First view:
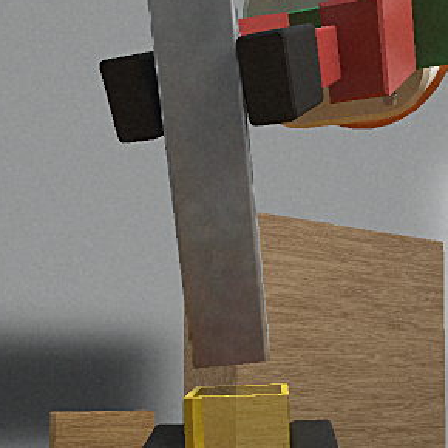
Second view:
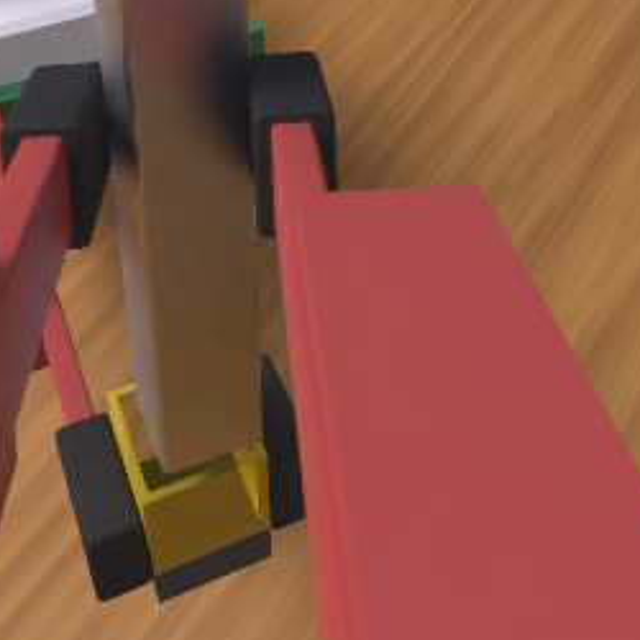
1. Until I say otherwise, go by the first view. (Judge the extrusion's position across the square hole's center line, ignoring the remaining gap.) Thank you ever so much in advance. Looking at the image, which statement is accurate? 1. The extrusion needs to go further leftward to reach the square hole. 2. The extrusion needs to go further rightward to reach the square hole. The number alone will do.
2
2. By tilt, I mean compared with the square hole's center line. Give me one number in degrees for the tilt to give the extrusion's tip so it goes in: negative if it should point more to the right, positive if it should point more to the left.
+4°
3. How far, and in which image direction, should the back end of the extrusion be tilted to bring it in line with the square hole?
4° to the right
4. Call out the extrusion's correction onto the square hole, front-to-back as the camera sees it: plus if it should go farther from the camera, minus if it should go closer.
-3.9 mm
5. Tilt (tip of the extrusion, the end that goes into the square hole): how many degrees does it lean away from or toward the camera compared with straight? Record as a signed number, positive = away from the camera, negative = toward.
9°
